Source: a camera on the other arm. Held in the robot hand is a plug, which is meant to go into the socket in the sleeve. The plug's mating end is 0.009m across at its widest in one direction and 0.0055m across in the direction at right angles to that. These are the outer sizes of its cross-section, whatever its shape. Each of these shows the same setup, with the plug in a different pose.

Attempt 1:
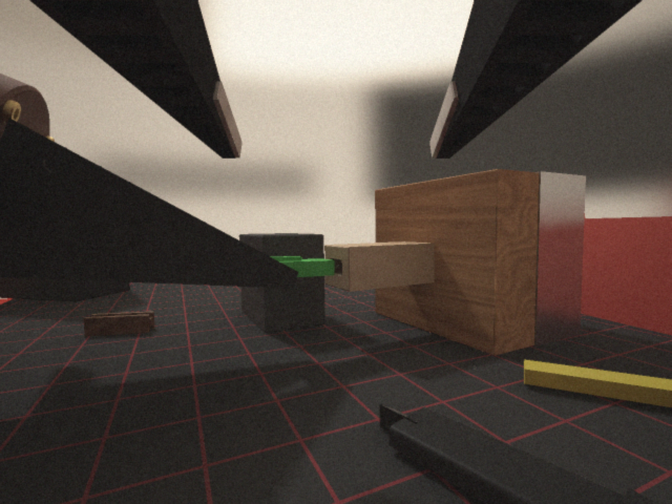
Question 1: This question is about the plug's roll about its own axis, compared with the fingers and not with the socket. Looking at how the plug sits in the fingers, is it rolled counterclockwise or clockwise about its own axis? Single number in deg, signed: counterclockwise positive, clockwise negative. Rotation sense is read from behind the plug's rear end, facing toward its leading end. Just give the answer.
0
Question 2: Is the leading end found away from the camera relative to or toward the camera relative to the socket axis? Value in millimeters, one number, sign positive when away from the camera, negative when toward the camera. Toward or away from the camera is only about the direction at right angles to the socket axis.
1.8
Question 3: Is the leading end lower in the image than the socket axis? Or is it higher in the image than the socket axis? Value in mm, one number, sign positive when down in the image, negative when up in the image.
-0.2
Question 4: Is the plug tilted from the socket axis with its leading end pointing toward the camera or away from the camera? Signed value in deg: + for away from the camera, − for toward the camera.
2
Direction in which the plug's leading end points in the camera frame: [0.87, -0.02, 0.49]

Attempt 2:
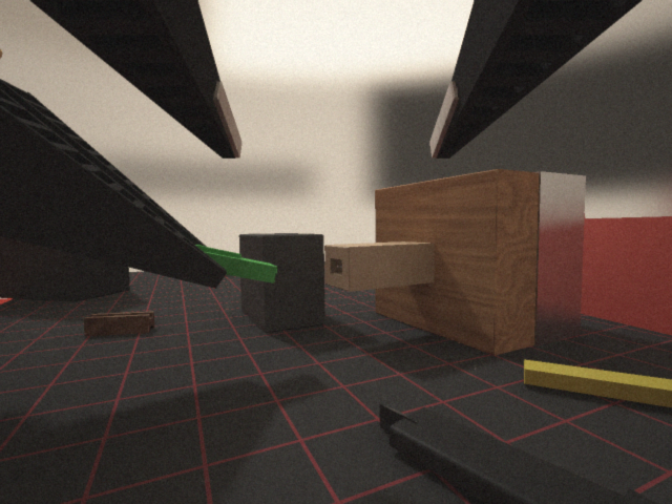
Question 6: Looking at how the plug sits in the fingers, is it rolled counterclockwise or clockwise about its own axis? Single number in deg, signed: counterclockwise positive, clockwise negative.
7
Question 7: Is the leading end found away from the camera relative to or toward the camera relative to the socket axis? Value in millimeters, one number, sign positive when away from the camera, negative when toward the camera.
-1.2
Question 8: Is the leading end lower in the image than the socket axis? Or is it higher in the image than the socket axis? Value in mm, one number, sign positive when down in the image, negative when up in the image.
0.6
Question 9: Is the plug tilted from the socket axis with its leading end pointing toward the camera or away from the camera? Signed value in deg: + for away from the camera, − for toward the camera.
0
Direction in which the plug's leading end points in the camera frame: [0.87, 0.21, 0.44]

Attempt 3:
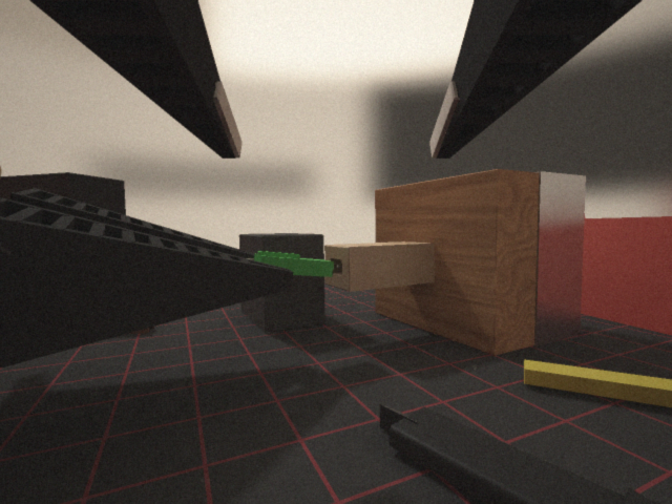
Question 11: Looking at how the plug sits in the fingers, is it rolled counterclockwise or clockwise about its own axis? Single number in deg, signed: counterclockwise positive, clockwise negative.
8
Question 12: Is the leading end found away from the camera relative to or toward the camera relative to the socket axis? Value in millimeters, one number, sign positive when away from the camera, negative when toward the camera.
-2.2
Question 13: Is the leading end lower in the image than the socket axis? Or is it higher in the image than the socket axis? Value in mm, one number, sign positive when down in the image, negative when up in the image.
0.3
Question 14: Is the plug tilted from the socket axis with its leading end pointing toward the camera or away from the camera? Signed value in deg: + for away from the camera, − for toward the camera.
-3
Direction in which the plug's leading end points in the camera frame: [0.90, 0.08, 0.42]

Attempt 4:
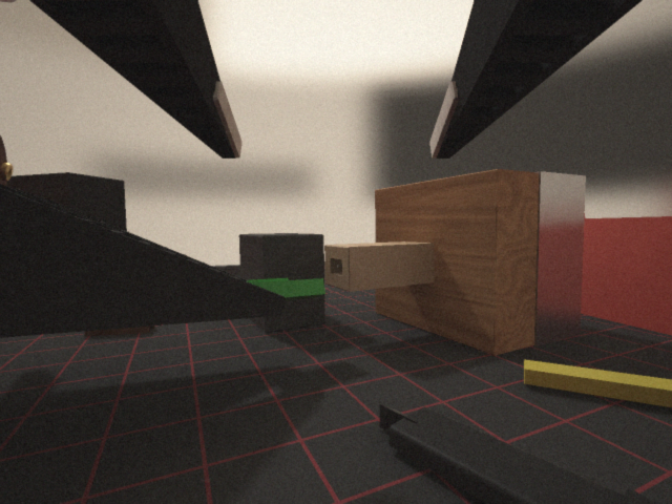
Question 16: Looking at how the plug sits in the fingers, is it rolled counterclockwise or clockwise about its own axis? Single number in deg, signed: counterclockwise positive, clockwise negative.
18
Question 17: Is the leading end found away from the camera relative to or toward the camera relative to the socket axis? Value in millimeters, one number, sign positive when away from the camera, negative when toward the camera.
-2.2
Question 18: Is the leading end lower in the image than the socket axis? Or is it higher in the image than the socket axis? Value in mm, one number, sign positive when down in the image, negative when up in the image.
7.3
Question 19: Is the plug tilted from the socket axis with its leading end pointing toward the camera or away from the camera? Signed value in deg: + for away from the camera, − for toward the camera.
5
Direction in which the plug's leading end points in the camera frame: [0.84, -0.01, 0.54]

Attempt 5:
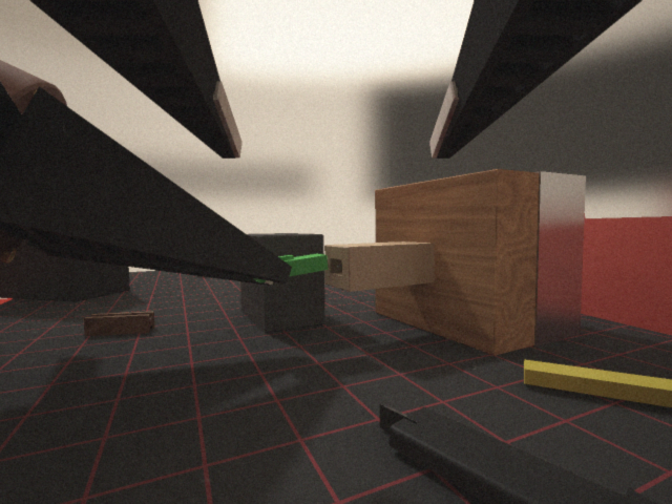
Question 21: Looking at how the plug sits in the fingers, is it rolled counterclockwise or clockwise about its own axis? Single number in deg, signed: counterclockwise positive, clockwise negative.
-9
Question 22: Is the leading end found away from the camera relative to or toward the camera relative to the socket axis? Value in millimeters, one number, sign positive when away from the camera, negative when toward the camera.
4.0
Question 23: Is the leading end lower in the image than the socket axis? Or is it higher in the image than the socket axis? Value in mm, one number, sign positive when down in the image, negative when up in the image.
-2.4
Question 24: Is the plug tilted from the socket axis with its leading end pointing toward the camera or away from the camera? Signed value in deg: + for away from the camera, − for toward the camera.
-4
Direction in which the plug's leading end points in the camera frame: [0.90, -0.14, 0.42]

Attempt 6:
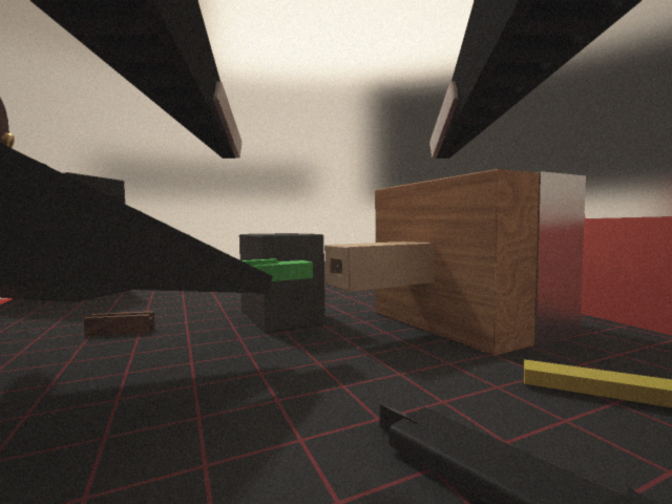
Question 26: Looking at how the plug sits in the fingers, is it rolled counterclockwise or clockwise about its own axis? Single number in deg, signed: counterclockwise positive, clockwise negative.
0
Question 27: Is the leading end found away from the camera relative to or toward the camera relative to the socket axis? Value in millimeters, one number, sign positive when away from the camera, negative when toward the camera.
0.0
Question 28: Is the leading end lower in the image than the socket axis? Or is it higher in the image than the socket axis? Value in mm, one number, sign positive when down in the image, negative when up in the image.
0.0
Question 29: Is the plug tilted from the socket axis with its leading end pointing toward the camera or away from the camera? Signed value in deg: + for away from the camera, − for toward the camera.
0
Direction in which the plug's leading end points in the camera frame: [0.88, -0.04, 0.47]

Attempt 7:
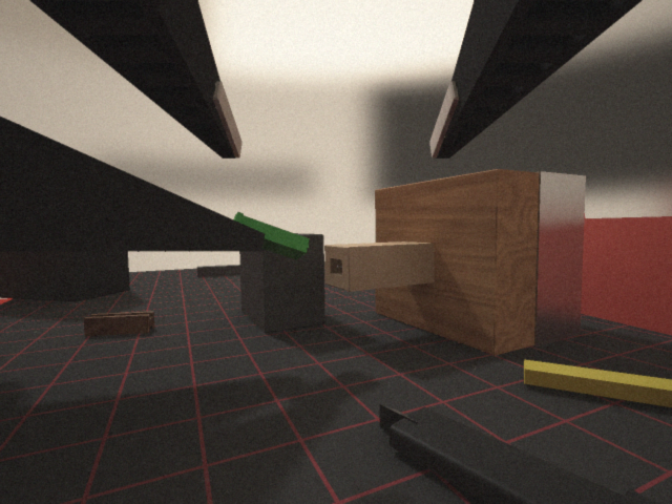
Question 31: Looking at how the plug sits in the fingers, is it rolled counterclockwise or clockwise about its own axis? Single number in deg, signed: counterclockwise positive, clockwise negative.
19
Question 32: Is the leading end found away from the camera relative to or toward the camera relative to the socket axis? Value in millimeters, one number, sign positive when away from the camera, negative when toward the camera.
-0.5
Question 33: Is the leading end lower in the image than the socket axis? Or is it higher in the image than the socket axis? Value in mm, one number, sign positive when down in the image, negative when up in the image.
-7.0
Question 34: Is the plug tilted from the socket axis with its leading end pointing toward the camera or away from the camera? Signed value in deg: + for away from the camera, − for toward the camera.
-5
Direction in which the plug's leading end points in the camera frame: [0.88, 0.31, 0.36]

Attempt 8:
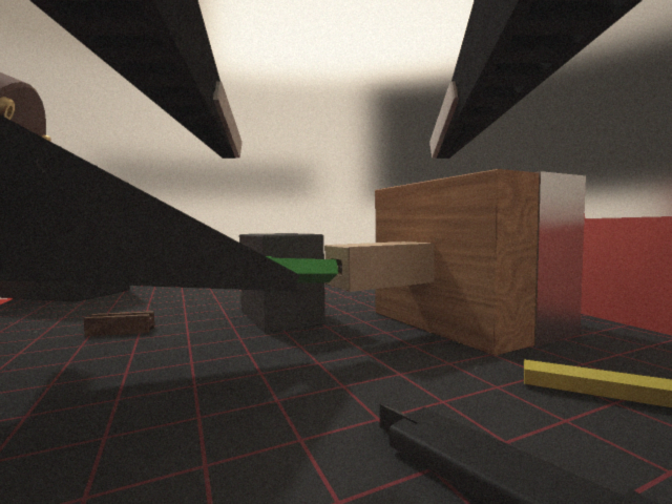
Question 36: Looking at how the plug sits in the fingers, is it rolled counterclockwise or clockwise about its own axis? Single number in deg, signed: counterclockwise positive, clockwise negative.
29
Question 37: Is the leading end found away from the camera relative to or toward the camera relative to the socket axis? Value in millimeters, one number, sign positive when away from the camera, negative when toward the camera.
-2.1
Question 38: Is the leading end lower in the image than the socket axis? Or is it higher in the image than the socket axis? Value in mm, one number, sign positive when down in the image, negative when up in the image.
1.6
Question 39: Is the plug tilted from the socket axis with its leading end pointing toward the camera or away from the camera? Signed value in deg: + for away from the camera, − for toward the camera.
-2
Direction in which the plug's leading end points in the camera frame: [0.90, 0.03, 0.43]
